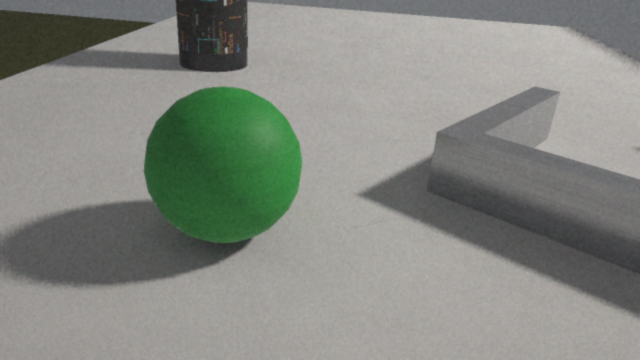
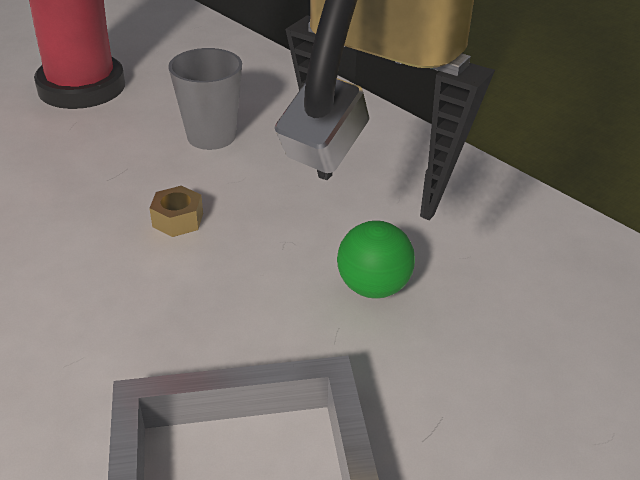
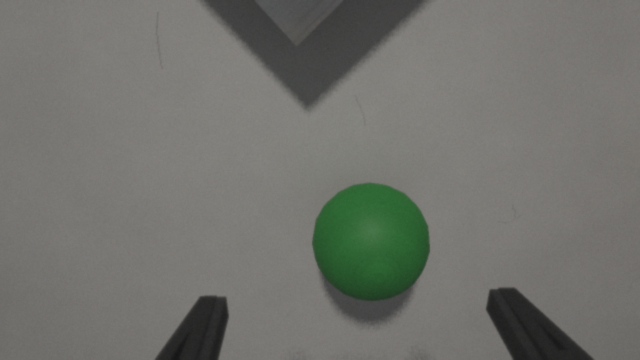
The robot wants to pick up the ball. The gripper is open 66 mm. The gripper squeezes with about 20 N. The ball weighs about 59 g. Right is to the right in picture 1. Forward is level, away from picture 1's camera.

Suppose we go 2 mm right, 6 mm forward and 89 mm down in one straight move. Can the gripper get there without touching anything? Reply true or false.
true
